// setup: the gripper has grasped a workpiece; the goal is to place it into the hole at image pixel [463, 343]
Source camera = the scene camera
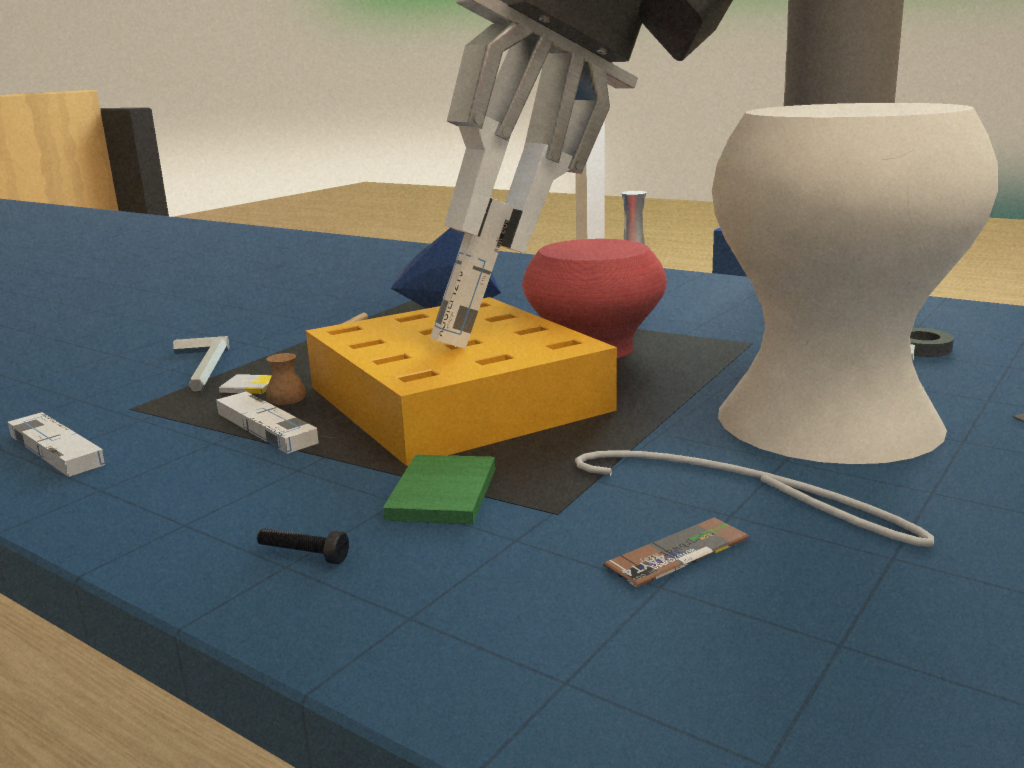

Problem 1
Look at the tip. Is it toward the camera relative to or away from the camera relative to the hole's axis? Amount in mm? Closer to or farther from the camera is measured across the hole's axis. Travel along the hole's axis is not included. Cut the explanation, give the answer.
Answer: 9.2 mm toward
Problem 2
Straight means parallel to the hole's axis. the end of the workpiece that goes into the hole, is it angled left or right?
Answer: left
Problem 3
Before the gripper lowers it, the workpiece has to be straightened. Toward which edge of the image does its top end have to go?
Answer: Left
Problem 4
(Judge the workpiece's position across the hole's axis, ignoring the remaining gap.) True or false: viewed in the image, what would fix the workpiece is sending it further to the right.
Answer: True
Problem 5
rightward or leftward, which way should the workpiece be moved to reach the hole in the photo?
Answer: rightward
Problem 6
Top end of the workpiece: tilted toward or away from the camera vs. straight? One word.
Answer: away
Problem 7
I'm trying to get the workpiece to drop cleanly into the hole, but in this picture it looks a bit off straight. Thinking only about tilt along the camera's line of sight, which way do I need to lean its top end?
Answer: Toward the camera
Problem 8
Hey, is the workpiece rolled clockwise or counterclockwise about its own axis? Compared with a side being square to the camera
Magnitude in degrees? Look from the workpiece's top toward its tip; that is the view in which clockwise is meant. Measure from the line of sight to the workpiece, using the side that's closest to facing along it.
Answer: 29.6° counterclockwise
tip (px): [447, 343]
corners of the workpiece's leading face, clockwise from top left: [429, 337], [458, 345], [465, 349], [436, 341]
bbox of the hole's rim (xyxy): [444, 338, 482, 349]
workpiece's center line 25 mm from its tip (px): [464, 294]
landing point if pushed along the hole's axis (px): [448, 350]
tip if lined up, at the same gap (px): [463, 337]
